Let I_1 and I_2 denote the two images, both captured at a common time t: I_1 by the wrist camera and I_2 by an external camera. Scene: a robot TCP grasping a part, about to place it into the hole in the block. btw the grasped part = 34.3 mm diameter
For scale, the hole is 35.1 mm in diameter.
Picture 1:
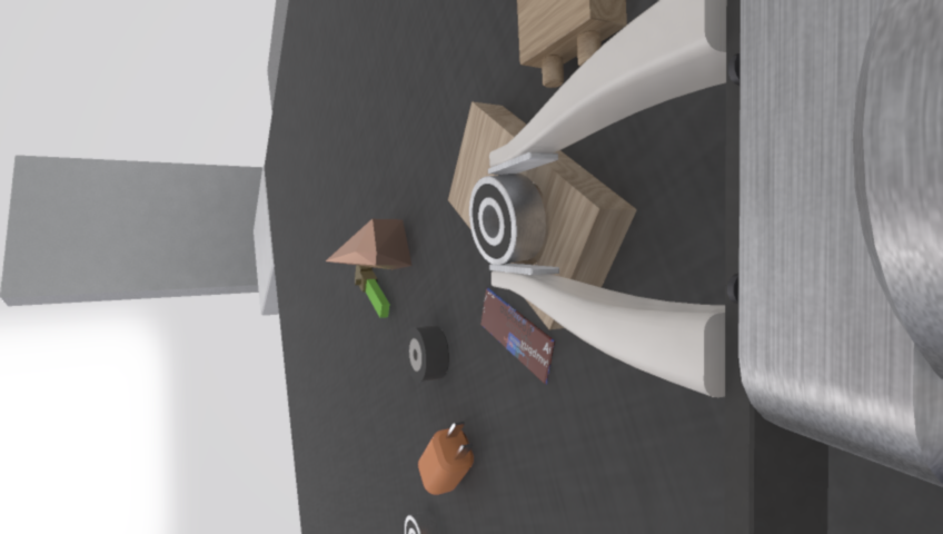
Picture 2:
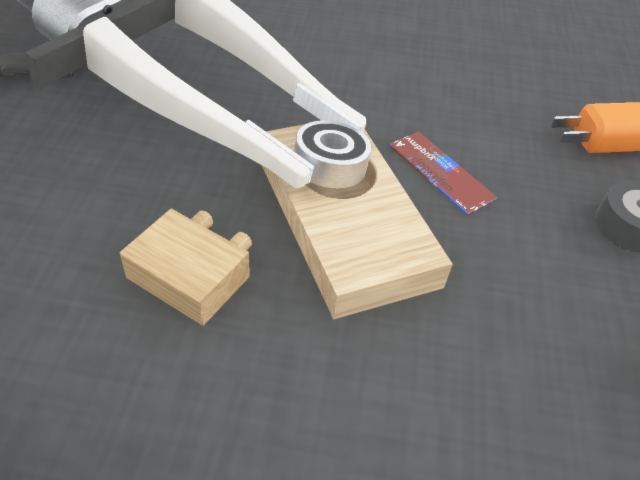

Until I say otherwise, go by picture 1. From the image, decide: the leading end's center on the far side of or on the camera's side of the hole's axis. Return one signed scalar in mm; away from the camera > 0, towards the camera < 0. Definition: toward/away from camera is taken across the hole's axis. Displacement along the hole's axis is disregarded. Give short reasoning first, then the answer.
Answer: Picture 1: leading end at (519, 216), hole at (521, 224)
Picture 2: leading end at (329, 165), hole at (338, 171)
Let g be the gap along the axis, d the offset away from picture 1's camera, and s the offset downward in picture 1
s ≈ -3.1 mm
In picture 1 it looks 0.9 mm out along the axis: 0.83 g + 0.55 d = 0.9
In picture 2 it looks 2.2 mm out along the axis: 0.74 g - 0.37 d + 0.56 s = 2.2
Solving: g = 3.5 mm, d = -3.6 mm
So: -3.6
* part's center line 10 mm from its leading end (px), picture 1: (497, 220)
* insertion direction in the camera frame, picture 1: [0.88, -0.04, 0.47]
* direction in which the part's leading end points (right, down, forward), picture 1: [0.87, -0.18, 0.45]
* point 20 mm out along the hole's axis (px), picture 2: (343, 137)
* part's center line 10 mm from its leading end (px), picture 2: (332, 147)
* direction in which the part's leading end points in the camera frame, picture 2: [-0.16, 0.73, 0.66]
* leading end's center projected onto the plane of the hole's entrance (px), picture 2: (328, 170)
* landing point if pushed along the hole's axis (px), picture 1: (526, 216)

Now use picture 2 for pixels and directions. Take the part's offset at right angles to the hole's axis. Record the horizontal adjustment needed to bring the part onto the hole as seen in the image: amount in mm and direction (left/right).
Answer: 4.7 mm right

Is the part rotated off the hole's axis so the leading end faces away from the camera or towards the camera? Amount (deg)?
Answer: 7 deg towards

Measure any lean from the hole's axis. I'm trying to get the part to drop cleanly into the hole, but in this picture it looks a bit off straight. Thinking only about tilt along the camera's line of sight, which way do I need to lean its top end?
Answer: Toward the camera
